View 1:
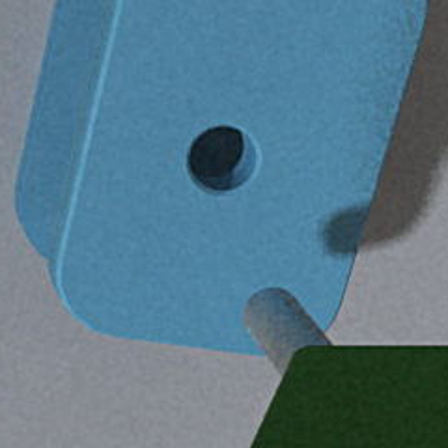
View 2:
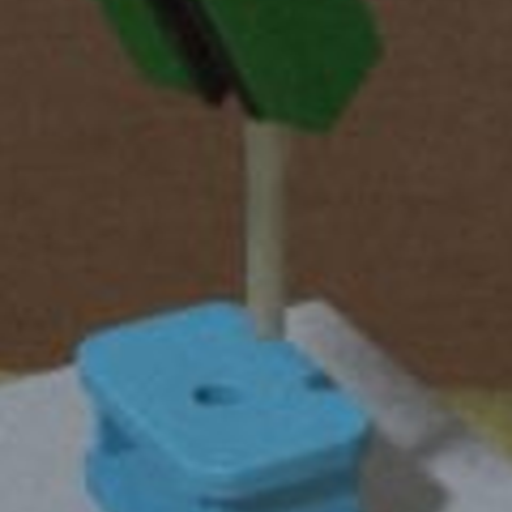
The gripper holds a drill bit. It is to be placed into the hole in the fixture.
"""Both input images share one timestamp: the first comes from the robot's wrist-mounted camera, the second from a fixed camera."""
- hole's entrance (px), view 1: [224, 160]
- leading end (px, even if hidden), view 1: [269, 311]
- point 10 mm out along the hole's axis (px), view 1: [256, 193]
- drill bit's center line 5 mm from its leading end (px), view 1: [286, 333]
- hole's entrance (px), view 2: [217, 392]
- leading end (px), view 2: [266, 331]
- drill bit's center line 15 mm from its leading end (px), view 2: [266, 230]
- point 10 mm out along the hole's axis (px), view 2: [215, 328]
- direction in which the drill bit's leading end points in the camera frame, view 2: [0.00, 0.77, 0.64]
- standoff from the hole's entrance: 13.3 mm
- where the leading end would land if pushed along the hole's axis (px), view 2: [268, 418]
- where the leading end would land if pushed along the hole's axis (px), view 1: [227, 259]
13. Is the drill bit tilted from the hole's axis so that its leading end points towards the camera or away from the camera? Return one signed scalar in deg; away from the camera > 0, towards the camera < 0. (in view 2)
1
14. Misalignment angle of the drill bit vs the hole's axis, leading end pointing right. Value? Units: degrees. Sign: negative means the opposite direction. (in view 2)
-1
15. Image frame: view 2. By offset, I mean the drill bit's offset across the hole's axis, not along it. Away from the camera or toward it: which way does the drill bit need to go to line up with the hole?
away
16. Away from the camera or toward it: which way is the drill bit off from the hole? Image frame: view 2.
toward
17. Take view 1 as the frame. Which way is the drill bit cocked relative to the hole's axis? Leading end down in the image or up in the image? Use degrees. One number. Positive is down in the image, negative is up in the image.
-1
